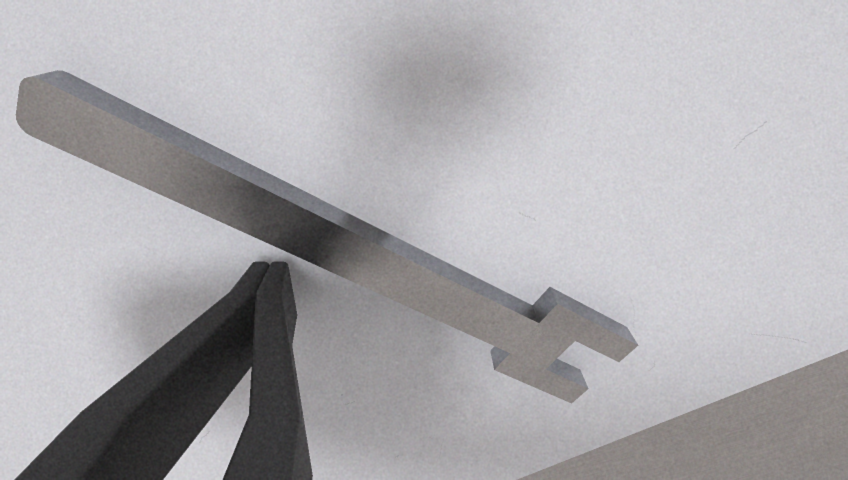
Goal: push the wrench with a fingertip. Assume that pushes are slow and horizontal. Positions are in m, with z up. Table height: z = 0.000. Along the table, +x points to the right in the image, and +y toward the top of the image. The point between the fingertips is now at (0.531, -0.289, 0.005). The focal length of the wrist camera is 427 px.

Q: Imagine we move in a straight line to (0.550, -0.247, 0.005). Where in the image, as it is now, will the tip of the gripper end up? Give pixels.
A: (315, 175)

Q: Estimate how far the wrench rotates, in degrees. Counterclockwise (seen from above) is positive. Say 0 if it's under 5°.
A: -22
